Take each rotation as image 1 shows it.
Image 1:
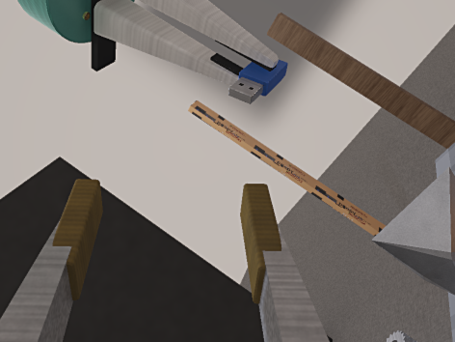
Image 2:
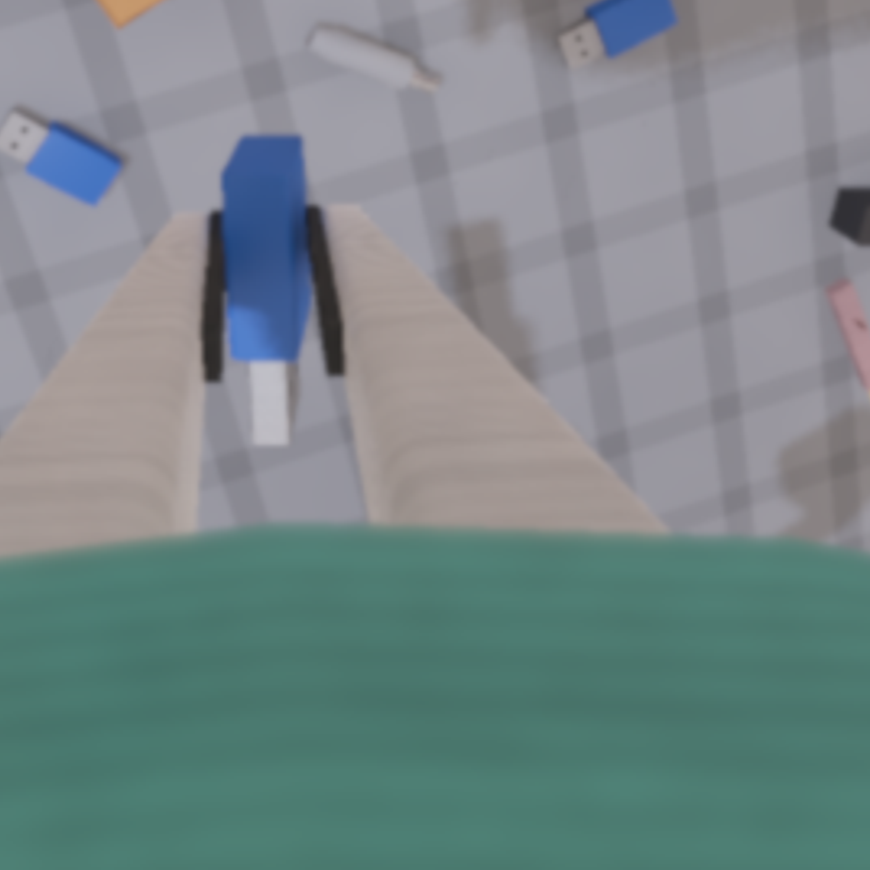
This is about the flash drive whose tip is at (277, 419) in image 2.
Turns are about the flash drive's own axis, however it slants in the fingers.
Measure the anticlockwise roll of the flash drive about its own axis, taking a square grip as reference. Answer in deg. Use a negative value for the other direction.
+9
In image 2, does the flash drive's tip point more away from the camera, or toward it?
Away
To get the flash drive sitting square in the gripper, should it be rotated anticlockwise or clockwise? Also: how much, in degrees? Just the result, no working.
9° clockwise
